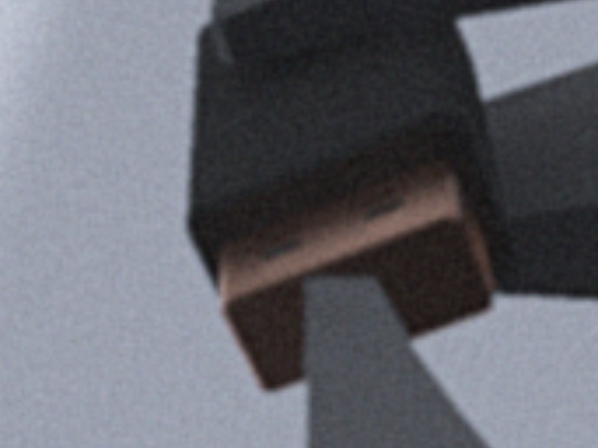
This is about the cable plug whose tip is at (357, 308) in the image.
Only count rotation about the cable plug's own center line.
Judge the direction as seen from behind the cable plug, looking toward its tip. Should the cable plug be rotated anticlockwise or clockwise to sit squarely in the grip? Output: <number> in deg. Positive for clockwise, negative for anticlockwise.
-9
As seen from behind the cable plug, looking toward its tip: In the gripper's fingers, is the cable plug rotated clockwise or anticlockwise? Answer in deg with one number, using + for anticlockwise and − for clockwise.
-9
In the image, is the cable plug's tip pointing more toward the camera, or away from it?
toward
